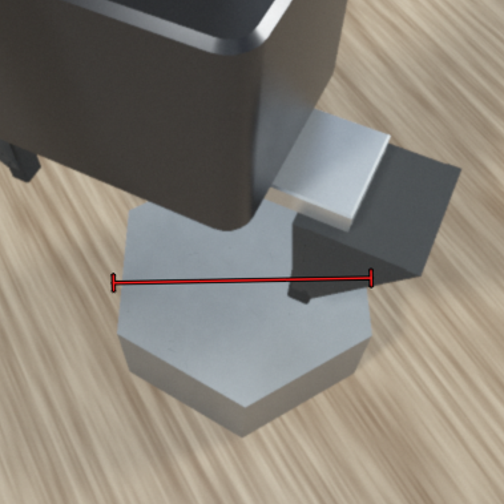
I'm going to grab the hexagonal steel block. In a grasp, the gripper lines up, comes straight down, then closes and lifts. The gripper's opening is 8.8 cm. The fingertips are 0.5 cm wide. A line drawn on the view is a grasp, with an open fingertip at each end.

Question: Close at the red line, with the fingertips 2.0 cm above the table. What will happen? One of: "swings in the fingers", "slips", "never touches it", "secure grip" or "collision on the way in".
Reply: secure grip
